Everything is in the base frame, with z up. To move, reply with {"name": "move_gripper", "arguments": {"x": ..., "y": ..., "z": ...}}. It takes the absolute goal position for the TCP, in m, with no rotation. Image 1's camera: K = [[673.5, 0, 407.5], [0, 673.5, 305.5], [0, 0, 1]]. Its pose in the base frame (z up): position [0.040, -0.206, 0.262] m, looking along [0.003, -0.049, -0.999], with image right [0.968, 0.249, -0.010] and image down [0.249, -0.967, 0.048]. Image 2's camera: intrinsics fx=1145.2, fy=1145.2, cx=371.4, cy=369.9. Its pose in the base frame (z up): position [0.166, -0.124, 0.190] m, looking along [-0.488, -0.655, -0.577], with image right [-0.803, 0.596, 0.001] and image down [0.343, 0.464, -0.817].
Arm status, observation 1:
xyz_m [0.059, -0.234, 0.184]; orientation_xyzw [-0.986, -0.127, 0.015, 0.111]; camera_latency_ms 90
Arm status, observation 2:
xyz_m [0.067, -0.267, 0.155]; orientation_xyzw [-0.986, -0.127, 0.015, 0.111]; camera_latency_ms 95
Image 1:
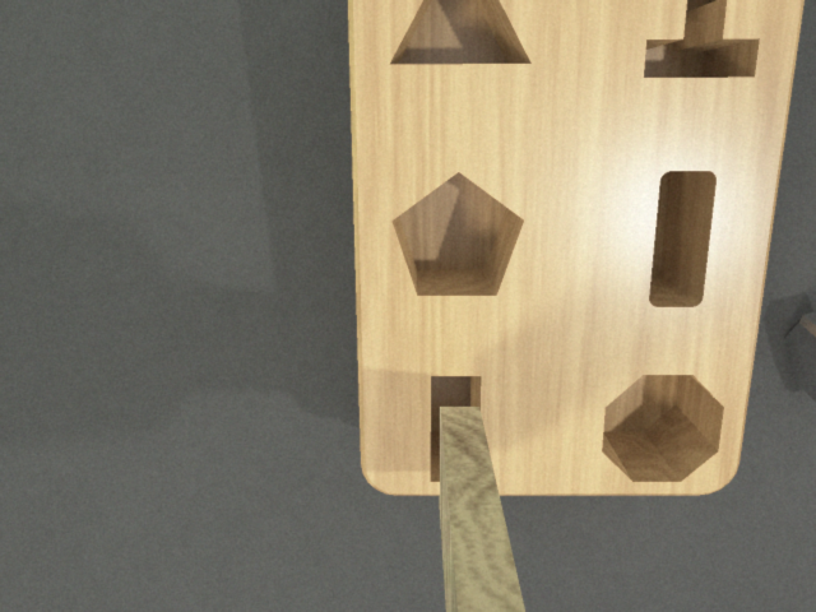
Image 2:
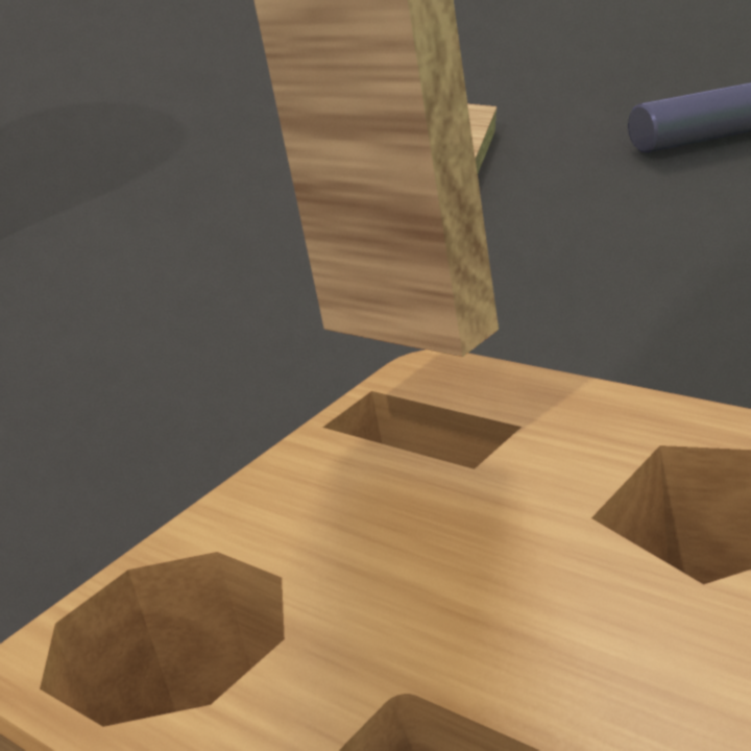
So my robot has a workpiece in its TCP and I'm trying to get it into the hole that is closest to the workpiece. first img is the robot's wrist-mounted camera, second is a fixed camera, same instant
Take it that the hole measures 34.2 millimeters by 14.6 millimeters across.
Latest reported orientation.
[-0.986, -0.127, 0.015, 0.111]
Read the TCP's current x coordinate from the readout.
0.067 m
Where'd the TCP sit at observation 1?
[0.059, -0.234, 0.184]
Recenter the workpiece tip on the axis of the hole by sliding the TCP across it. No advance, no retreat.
{"name": "move_gripper", "arguments": {"x": 0.068, "y": -0.268, "z": 0.155}}
